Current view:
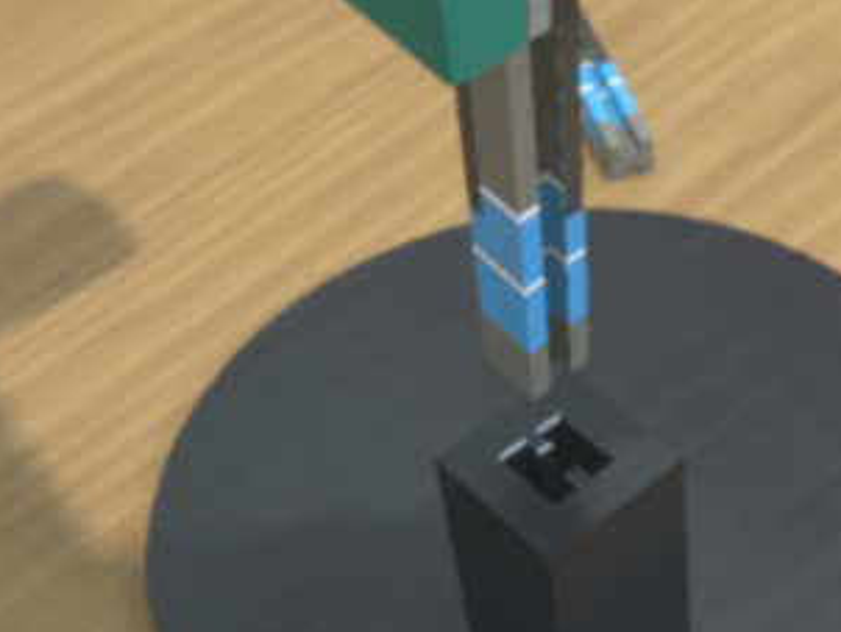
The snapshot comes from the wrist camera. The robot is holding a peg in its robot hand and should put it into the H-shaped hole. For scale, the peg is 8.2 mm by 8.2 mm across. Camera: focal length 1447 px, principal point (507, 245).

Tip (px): (536, 358)
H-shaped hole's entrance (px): (557, 457)
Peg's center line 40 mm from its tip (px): (519, 112)
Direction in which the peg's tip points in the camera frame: [0.06, 0.63, 0.77]
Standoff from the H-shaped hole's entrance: 10.6 mm
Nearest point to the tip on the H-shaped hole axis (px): (550, 394)
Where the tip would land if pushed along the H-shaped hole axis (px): (544, 420)
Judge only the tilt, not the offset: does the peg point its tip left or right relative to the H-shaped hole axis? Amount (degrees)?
Left, 2°
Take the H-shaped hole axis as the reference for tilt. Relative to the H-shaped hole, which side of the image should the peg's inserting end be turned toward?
Right
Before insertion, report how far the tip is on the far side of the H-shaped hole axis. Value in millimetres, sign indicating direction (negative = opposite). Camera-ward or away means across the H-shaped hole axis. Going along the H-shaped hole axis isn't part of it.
5.9
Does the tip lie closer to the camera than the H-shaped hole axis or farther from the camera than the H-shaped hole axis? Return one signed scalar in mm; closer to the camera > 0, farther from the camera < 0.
-5.9
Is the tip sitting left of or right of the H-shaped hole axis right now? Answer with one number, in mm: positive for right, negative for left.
-1.0
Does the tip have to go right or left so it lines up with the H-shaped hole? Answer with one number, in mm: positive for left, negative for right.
-1.0
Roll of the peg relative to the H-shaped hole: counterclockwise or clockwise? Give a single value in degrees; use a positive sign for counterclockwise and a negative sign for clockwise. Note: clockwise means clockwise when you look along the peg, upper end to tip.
0
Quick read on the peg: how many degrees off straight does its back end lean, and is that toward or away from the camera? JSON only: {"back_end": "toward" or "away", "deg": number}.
{"back_end": "toward", "deg": 10}
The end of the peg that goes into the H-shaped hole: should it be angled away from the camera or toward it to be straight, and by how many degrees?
Toward the camera, 10°
